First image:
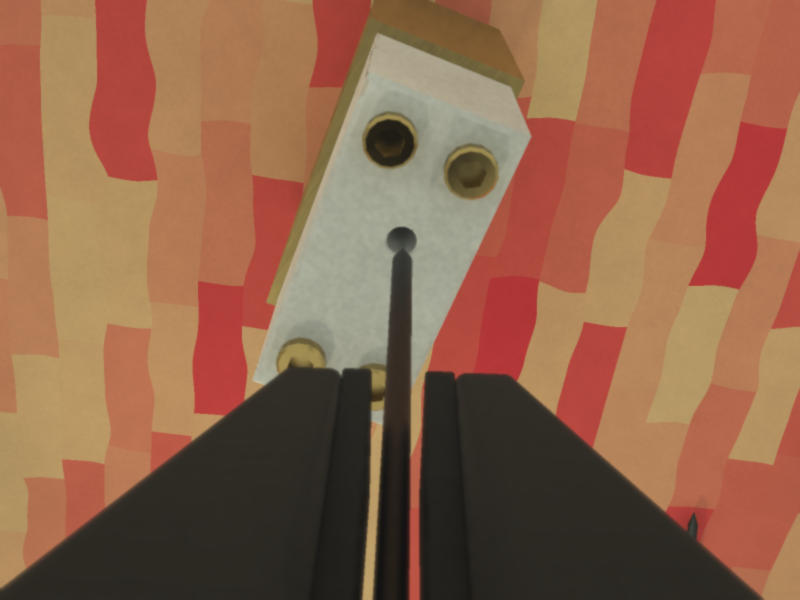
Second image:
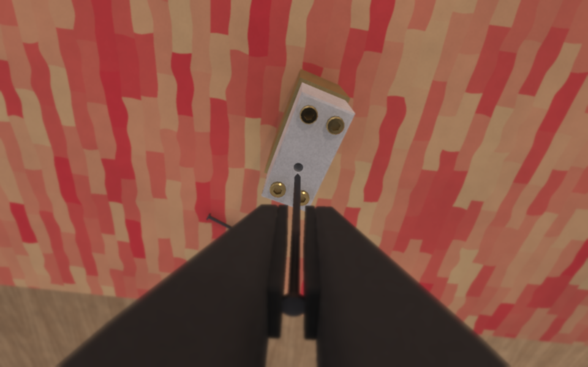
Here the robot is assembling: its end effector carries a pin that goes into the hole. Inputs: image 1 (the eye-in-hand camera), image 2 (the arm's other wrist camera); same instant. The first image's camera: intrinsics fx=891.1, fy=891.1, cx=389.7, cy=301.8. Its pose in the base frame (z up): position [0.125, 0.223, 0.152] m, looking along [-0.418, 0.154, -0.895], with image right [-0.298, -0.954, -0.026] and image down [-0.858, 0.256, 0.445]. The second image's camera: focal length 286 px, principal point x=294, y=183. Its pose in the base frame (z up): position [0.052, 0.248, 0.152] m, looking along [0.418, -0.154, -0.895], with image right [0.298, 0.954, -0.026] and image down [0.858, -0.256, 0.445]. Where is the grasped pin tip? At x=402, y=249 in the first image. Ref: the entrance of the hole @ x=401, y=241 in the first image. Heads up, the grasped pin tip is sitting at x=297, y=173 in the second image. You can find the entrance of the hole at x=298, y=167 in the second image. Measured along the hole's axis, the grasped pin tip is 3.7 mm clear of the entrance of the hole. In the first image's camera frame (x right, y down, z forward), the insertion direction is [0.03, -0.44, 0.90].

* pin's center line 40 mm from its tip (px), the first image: x=394, y=489
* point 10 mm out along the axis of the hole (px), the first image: x=400, y=279
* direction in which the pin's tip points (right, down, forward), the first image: [0.03, -0.45, 0.89]
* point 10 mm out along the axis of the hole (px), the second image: x=297, y=180
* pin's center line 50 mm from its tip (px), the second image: x=293, y=288
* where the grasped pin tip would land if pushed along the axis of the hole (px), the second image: x=297, y=169
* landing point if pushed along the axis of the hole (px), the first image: x=403, y=236
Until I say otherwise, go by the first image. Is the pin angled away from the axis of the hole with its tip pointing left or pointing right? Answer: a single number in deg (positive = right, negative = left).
0
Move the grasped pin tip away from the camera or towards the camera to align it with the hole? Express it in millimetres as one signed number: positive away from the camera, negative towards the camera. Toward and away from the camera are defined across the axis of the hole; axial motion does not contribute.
+0.6
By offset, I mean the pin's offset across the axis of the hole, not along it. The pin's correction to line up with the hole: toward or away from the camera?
Away
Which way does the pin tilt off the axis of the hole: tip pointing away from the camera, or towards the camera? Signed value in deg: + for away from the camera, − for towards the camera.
0
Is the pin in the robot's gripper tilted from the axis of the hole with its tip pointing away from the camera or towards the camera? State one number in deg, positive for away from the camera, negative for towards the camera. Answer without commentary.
0
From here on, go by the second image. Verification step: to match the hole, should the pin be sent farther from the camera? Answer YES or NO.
NO
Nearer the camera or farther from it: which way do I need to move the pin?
Nearer the camera.
